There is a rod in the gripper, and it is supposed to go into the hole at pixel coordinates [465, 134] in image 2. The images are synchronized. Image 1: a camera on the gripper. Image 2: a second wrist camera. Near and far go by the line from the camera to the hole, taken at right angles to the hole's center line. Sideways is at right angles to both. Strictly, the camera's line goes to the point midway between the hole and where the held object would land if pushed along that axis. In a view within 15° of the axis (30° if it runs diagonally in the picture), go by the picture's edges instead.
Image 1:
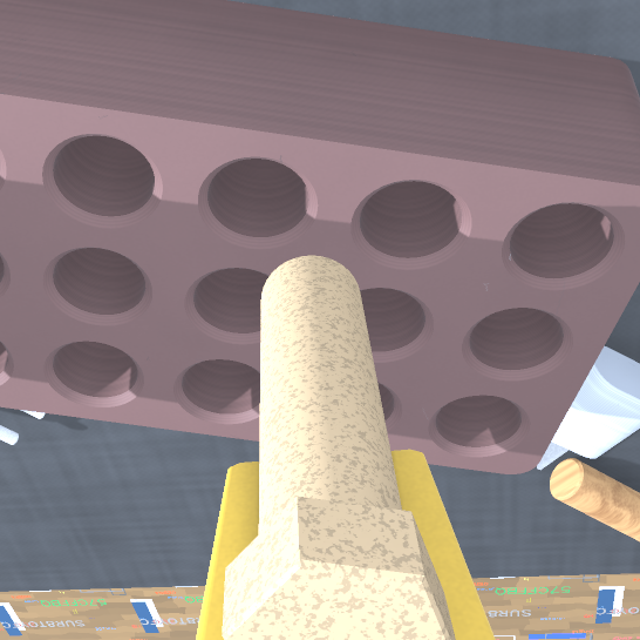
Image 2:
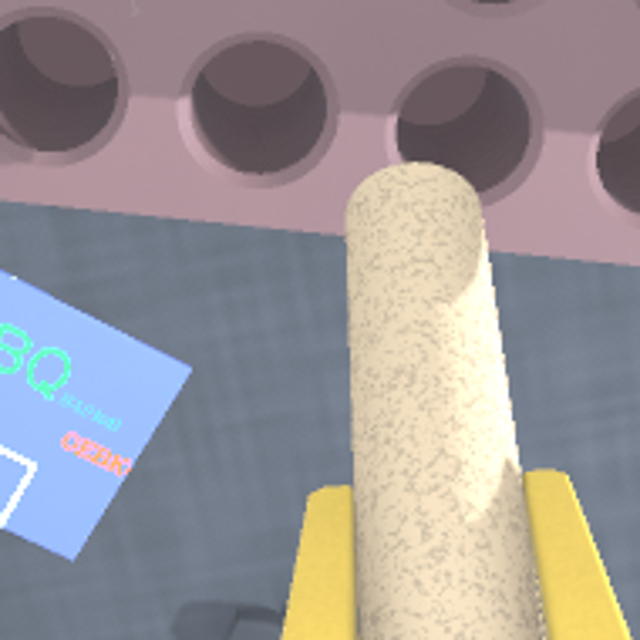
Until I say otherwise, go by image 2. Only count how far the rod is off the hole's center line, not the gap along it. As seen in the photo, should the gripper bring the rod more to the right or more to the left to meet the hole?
It should bring it more to the right.

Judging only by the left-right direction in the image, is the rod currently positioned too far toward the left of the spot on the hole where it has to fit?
Yes

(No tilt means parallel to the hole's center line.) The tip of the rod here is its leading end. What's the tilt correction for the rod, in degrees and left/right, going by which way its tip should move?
10° left

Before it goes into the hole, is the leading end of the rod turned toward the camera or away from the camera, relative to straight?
toward

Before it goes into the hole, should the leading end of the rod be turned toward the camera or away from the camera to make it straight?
away

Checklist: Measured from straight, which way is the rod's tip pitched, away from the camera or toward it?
The tip is pitched 17° toward the camera.
